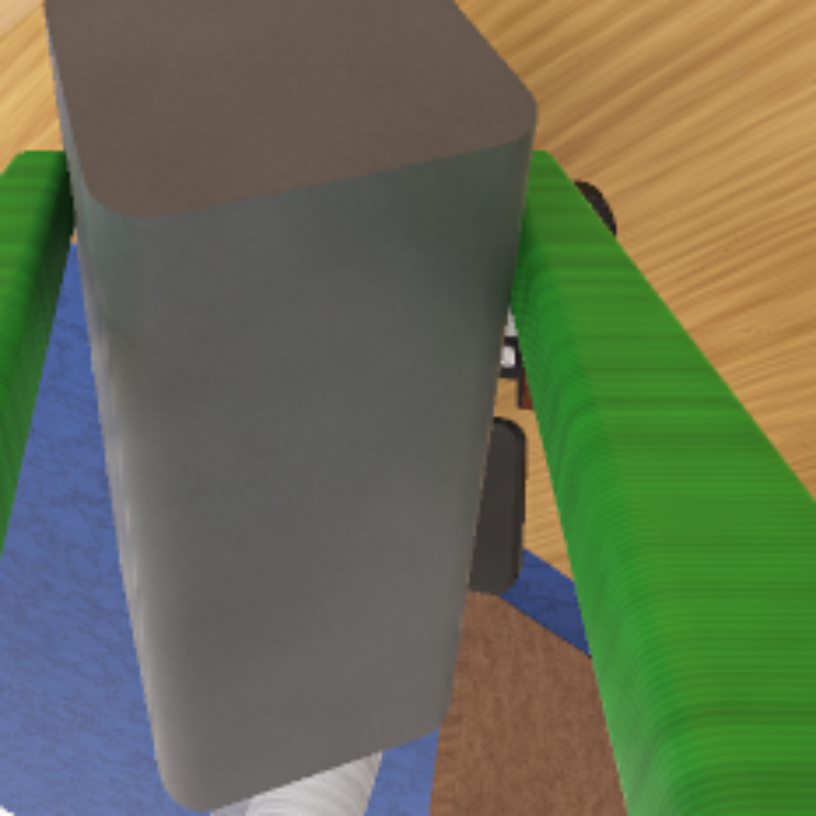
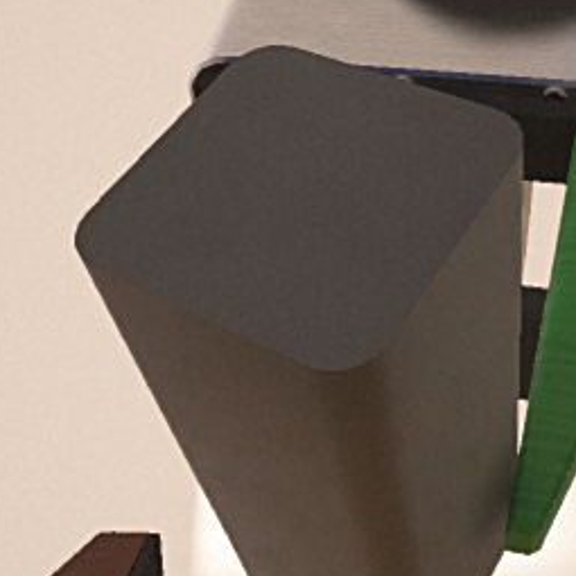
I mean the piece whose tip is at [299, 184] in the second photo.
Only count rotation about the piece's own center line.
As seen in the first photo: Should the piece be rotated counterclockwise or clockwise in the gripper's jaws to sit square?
Clockwise

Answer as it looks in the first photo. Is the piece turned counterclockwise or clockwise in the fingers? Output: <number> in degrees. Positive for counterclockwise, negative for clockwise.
17
